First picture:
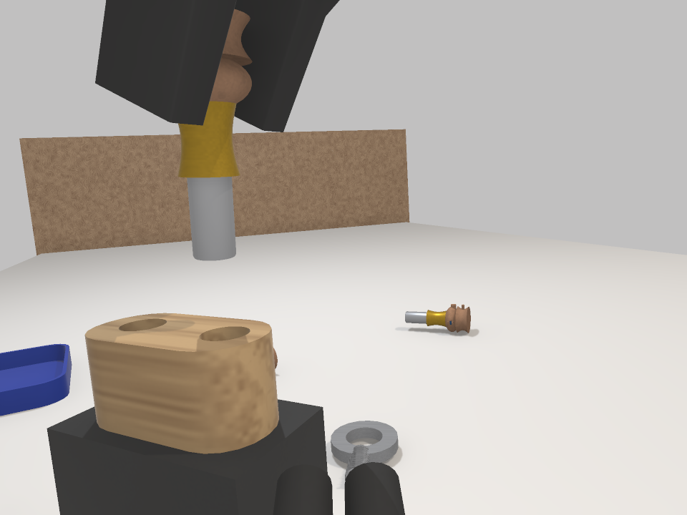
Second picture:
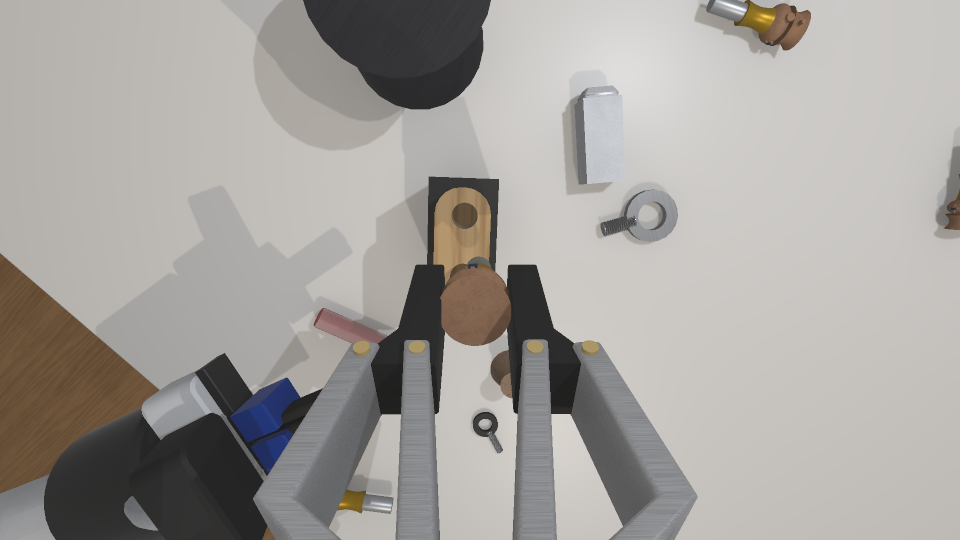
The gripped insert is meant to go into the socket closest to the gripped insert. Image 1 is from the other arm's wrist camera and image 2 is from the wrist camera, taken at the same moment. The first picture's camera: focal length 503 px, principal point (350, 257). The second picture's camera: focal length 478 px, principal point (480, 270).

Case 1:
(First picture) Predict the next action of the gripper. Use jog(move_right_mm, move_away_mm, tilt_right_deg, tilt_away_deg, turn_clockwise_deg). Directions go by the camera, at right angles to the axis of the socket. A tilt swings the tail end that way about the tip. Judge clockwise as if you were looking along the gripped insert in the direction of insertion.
jog(0.6, -9.6, -2, 5, 0)
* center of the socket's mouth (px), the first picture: (225, 333)
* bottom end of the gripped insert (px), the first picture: (215, 256)
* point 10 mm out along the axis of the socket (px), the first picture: (221, 293)
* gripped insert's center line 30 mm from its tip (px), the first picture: (206, 135)
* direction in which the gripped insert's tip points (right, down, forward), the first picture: [0.01, 0.98, 0.22]
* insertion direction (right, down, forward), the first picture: [0.06, 0.99, 0.14]
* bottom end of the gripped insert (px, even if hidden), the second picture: (478, 268)
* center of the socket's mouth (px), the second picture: (462, 276)
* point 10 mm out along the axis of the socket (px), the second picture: (462, 280)
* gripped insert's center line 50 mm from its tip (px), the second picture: (475, 304)
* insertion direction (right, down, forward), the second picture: [-0.03, -0.17, 0.99]
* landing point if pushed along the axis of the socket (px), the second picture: (477, 262)
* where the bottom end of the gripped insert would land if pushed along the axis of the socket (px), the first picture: (221, 323)
